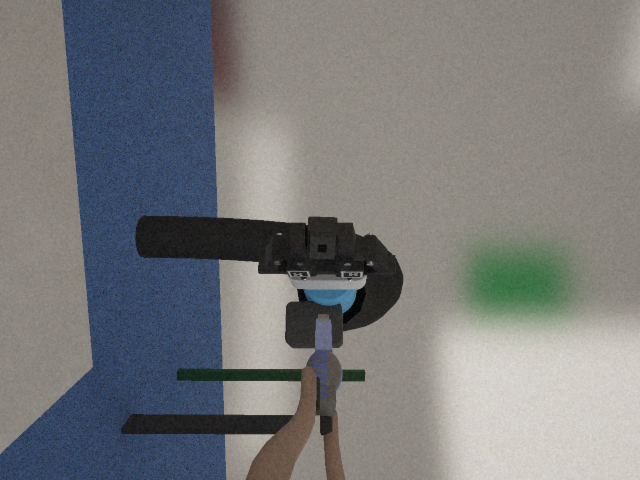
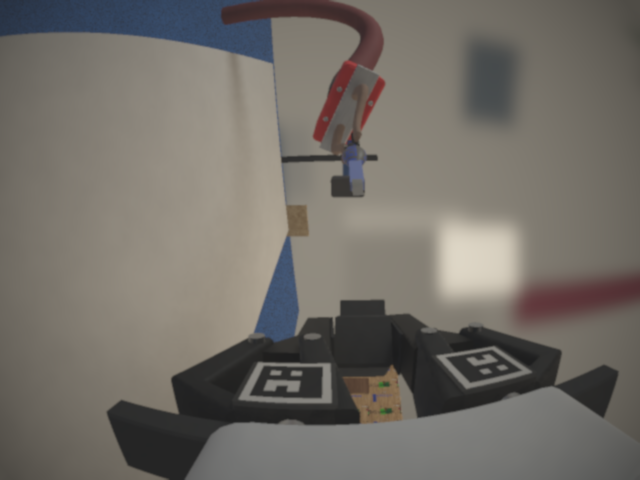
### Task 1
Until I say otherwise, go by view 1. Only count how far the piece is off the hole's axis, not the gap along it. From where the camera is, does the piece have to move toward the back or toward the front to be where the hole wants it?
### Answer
front
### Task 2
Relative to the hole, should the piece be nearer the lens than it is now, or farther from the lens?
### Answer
Nearer
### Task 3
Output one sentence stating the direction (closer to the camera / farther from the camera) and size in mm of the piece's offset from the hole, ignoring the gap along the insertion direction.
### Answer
The piece is 2 mm farther from the camera.
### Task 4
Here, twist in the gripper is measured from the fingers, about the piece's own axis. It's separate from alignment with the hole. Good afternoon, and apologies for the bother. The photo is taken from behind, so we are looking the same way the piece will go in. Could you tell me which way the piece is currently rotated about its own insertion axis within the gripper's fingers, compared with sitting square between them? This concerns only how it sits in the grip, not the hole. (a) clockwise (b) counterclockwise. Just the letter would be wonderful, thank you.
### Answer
a
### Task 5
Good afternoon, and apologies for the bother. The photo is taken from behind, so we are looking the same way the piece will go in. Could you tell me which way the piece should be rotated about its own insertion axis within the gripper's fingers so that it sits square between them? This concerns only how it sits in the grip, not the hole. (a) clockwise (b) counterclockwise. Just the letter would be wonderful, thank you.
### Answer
b
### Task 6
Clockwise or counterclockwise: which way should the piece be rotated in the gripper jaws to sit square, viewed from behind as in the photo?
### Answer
Counterclockwise
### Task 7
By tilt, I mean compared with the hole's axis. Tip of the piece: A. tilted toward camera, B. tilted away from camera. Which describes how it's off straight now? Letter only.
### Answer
B
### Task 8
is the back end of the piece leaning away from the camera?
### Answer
no
